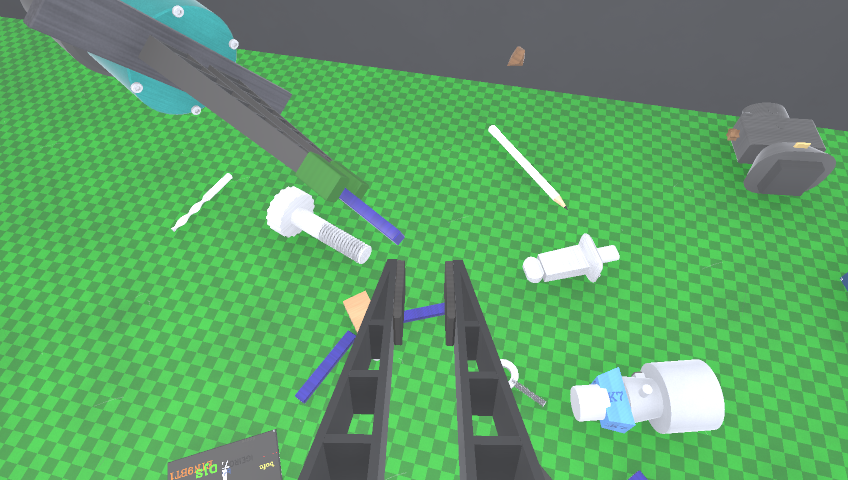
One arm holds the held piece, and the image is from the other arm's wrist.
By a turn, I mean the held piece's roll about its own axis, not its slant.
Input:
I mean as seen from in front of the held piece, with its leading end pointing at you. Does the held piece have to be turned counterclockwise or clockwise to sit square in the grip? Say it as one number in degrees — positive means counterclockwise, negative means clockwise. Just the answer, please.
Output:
15
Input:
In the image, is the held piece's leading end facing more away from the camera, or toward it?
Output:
toward
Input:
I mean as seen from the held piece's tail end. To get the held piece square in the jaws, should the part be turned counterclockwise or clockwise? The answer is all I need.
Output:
clockwise
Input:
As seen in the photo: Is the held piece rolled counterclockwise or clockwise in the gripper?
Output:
clockwise
